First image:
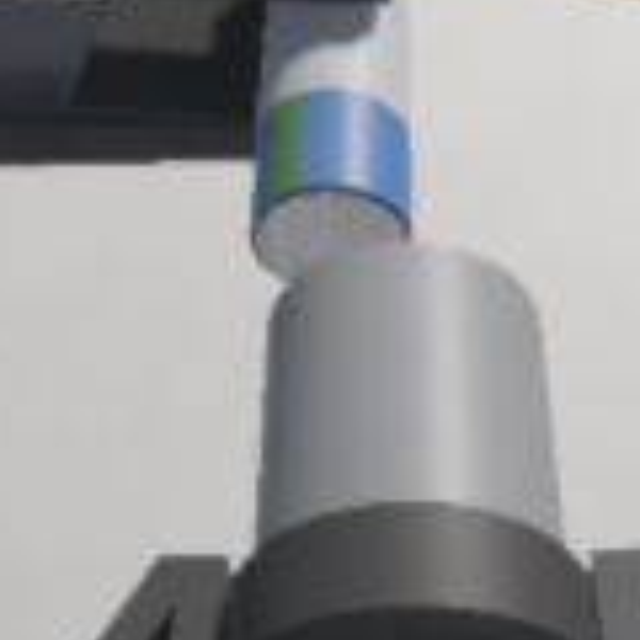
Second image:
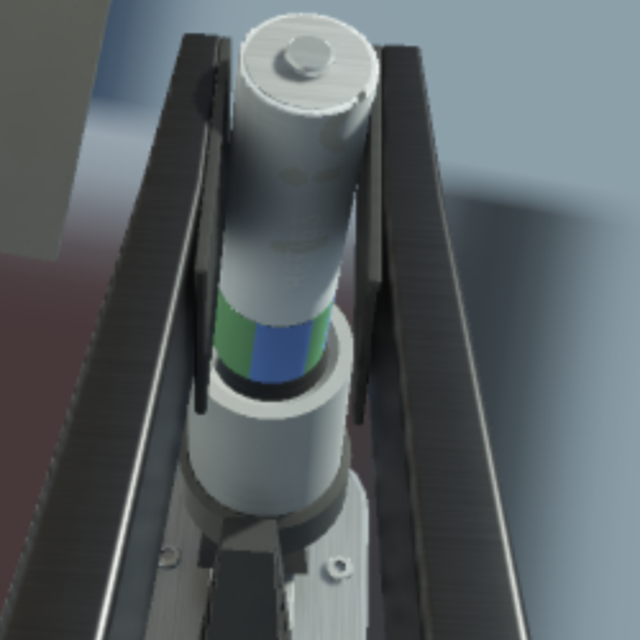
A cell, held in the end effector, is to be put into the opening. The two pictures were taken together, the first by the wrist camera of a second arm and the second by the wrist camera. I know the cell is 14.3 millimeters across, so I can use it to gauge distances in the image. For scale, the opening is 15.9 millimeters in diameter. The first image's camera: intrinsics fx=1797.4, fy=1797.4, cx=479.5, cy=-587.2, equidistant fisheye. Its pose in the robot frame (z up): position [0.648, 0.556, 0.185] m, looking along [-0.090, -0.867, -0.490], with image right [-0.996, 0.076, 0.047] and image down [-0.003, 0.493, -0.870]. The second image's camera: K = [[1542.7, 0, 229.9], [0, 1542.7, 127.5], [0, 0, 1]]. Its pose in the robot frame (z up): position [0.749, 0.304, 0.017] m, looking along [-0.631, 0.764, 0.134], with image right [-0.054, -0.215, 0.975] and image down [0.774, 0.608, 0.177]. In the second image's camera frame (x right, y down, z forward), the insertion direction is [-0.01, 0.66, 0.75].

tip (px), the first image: [331, 243]
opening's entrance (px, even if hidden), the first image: [404, 336]
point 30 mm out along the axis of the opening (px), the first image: [400, 110]
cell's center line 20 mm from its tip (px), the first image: [335, 92]
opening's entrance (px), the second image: [269, 345]
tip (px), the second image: [268, 335]
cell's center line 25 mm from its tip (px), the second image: [286, 212]
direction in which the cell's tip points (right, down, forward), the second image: [-0.06, 0.66, 0.75]
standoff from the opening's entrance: 11.6 mm
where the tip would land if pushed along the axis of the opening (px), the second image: [266, 385]
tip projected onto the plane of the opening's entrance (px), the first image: [328, 338]
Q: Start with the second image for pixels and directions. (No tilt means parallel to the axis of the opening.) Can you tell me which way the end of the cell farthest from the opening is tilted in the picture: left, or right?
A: Right
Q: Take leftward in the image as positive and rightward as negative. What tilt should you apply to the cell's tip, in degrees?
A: -3°
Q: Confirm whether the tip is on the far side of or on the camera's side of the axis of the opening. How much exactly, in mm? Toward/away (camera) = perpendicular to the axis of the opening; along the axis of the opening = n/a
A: 6.2 mm to the camera's side
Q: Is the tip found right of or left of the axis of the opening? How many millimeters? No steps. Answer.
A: 0.2 mm left
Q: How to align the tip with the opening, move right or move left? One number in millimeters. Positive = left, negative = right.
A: -0.2
